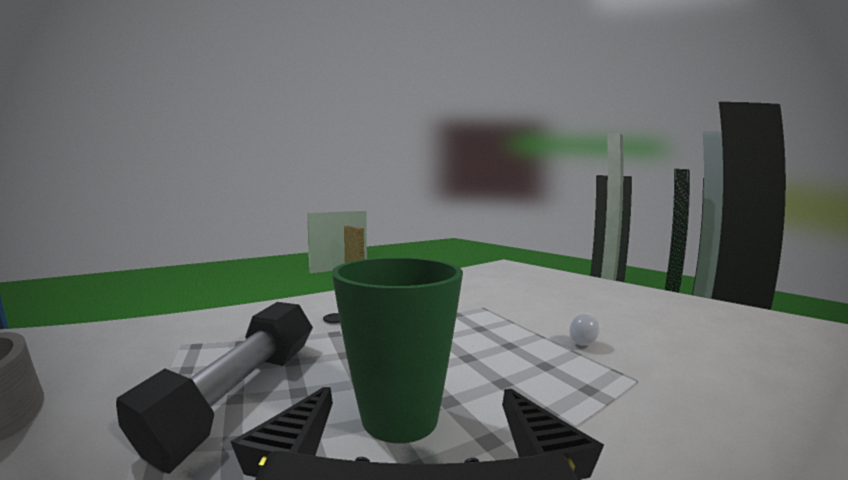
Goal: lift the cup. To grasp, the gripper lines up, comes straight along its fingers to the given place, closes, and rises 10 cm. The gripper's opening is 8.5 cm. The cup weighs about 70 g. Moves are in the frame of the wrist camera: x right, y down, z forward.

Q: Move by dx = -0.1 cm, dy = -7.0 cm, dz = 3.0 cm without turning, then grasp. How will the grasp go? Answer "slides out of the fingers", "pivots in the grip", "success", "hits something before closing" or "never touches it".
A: never touches it
